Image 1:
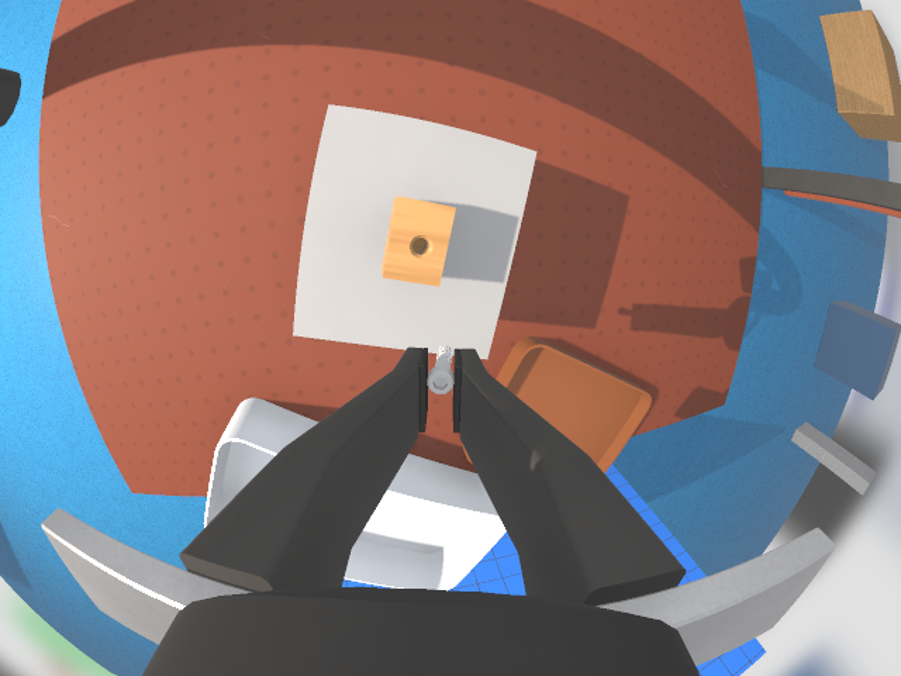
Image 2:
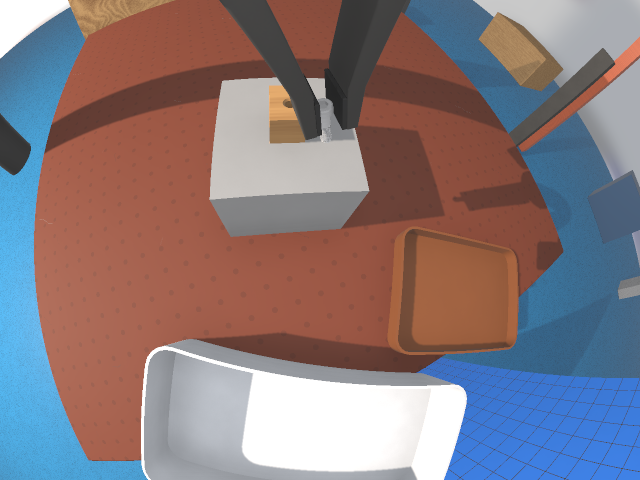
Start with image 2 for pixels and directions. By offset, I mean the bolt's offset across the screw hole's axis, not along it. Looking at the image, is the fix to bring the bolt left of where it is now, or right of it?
The fix is to bring it left.
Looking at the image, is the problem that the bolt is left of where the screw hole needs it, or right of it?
It's right of it.
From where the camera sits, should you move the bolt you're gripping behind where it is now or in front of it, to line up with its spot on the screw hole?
Behind
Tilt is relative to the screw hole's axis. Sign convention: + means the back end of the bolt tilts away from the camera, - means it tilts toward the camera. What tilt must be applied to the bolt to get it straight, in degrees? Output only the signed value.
+6.3
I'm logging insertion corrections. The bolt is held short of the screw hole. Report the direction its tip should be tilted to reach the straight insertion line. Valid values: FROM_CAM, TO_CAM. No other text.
TO_CAM
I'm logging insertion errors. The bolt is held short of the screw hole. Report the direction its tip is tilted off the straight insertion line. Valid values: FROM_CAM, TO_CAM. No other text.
FROM_CAM
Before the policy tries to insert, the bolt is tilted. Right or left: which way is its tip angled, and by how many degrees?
Right, 12.9 degrees
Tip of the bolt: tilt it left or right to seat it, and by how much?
Left by 12.9°
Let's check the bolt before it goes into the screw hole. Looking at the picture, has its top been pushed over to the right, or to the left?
Left
